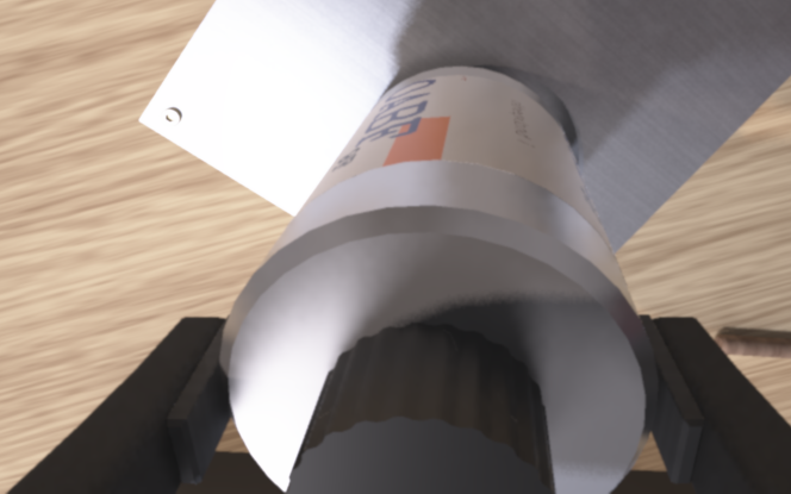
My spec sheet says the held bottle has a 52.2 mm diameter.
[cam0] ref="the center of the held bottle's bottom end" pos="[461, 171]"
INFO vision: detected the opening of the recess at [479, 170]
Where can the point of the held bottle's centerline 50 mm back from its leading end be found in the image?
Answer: [445, 305]
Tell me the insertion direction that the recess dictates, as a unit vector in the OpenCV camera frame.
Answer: [-0.07, -0.34, 0.94]
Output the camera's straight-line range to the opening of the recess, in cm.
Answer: 13.4 cm
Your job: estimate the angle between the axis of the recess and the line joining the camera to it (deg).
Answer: 25 deg
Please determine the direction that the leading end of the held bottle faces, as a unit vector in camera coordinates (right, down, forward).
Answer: [0.06, -0.34, 0.94]
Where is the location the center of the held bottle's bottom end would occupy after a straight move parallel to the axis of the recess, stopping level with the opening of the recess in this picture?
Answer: [458, 159]
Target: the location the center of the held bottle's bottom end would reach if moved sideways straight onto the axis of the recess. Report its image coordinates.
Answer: [482, 182]
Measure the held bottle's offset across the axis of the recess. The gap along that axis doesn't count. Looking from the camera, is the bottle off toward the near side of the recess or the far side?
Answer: Near side
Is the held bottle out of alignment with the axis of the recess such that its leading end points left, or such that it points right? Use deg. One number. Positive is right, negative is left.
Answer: 8
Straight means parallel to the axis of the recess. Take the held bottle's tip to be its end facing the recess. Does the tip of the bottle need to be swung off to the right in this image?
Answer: No.
